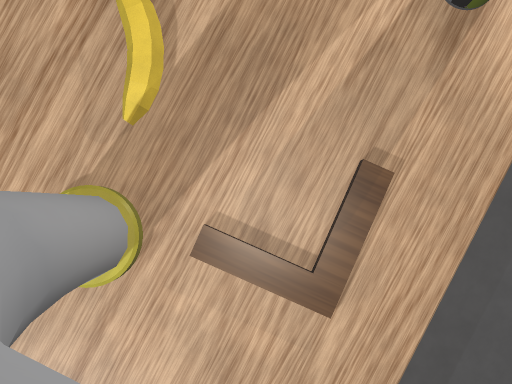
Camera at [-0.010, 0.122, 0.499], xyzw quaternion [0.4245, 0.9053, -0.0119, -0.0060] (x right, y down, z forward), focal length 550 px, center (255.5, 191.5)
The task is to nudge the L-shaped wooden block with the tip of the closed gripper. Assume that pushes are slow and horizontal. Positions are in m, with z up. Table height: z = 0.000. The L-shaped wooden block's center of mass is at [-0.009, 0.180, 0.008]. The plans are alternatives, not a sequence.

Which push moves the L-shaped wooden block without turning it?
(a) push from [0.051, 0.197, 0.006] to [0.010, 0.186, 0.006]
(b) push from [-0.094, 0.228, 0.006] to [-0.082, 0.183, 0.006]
(a)

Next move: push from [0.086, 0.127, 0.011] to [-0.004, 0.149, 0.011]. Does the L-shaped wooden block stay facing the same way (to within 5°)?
No

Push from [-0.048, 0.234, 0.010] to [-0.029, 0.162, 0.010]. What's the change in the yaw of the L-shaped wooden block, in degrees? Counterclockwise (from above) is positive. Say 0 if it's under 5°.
28

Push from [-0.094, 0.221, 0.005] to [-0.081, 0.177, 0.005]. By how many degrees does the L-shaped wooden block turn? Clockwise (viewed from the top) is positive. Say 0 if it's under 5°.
-17

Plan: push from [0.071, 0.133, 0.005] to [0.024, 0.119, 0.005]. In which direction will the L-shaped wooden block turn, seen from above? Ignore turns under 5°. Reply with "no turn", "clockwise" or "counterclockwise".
clockwise

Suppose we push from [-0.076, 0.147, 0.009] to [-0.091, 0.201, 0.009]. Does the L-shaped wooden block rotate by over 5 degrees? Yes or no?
Yes

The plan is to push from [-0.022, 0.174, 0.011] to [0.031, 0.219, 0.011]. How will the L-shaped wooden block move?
It slides along with almost no turn.

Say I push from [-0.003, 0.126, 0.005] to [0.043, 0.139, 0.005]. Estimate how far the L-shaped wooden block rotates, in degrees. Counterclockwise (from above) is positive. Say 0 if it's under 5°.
19

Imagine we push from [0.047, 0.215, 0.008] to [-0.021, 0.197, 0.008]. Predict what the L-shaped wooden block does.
It slides, and turns counterclockwise by about 25° (seen from above).
